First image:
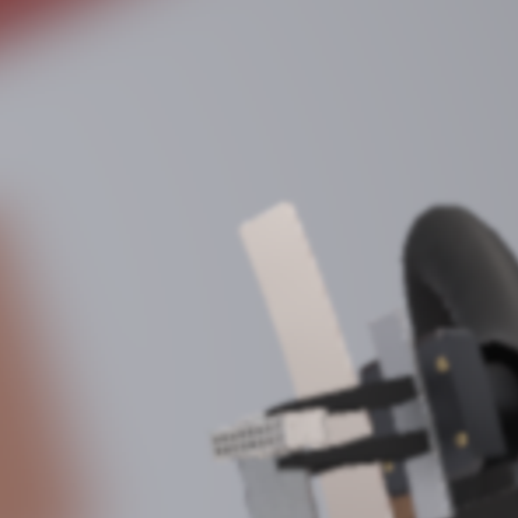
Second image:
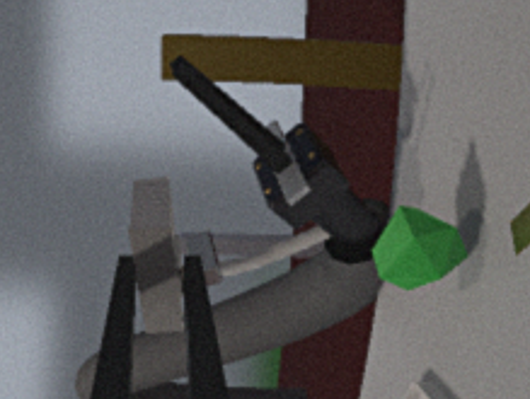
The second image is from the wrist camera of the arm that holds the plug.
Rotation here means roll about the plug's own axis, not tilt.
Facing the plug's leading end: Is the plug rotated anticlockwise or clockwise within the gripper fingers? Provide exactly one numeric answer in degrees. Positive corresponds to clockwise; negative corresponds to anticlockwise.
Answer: +6

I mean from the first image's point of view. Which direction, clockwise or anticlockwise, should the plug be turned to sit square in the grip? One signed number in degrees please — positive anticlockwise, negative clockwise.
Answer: +6

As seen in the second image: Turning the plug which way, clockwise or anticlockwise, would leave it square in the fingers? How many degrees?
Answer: 6° clockwise
